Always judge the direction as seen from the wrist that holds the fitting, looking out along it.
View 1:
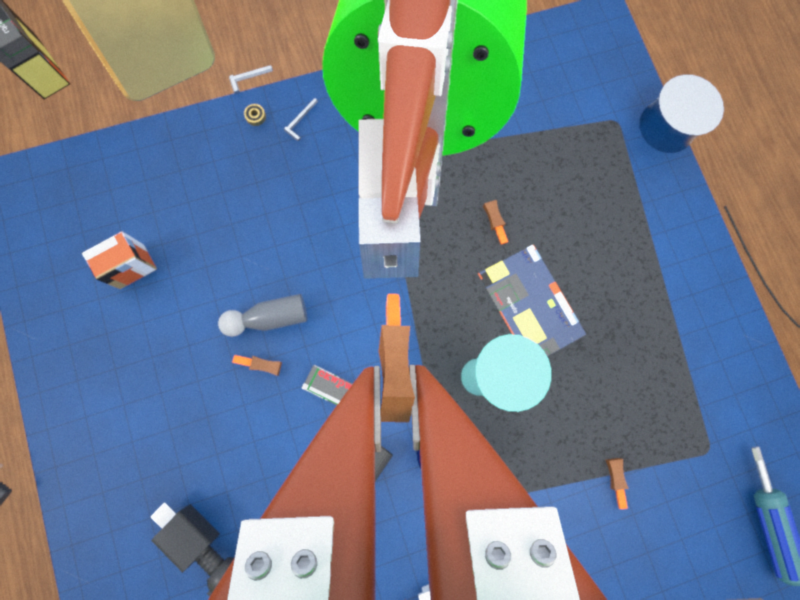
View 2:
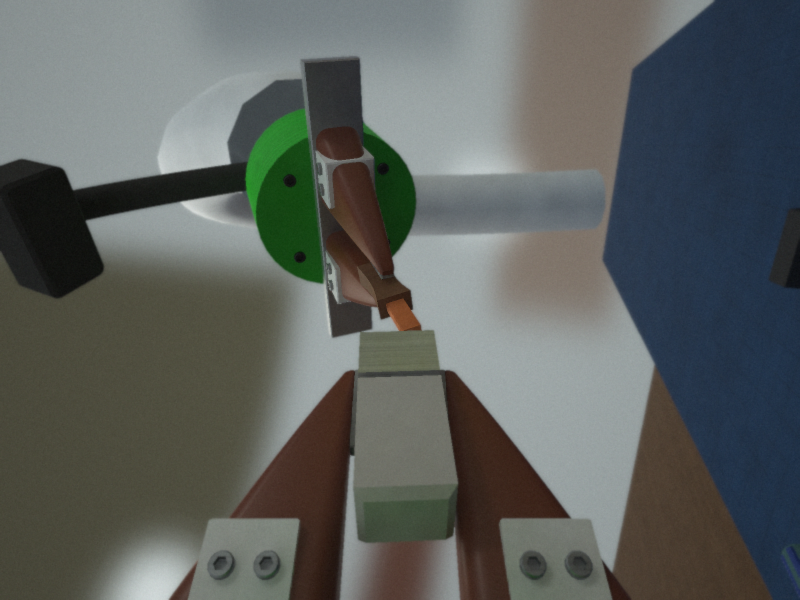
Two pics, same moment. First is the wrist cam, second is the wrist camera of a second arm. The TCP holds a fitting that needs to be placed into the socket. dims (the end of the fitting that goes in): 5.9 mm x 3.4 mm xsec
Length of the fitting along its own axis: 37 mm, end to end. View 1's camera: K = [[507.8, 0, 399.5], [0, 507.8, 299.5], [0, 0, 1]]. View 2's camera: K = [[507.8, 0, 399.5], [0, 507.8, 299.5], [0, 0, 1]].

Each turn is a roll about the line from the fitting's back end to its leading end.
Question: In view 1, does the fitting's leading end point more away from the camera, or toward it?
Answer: Away
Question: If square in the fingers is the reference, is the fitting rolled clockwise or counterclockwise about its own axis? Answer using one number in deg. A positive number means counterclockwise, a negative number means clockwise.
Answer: -7
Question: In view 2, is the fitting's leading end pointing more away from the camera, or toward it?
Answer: Toward
